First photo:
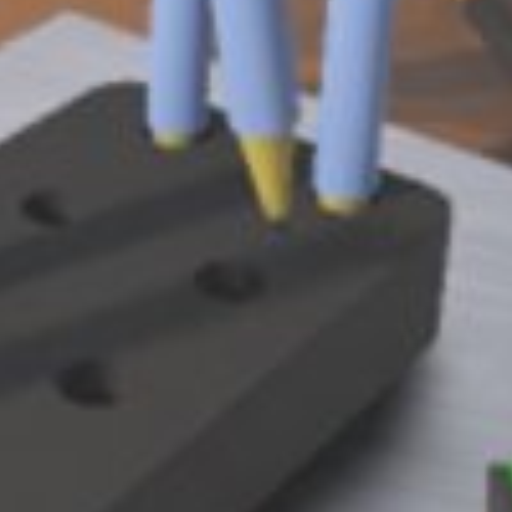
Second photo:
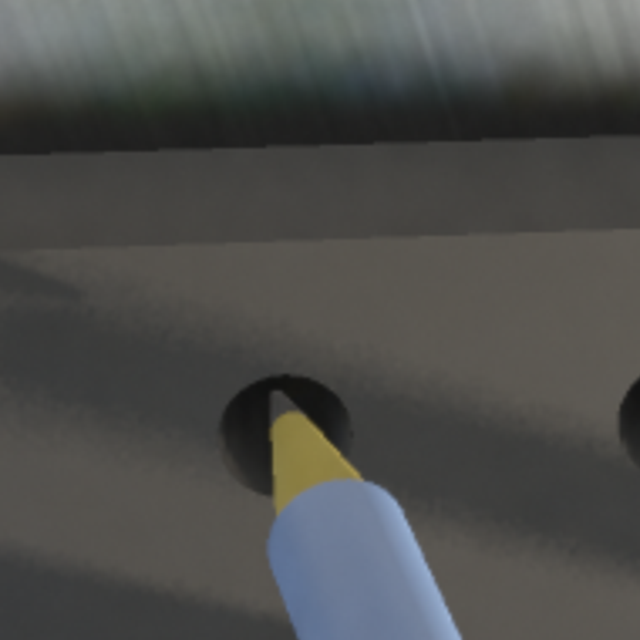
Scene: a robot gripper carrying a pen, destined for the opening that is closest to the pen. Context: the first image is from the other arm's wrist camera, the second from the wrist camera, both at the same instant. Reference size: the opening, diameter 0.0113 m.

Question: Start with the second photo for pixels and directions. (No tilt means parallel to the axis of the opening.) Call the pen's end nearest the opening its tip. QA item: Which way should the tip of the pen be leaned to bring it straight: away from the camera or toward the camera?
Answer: The tip should be leaned 6° away from the camera.

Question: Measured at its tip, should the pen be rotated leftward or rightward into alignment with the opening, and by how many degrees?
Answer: Rightward, 10°

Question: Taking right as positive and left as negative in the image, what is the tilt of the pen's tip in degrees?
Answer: -10°

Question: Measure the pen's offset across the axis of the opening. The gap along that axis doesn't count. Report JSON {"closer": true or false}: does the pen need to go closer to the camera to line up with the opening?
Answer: {"closer": false}

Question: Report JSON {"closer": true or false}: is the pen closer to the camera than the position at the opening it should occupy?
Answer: {"closer": true}
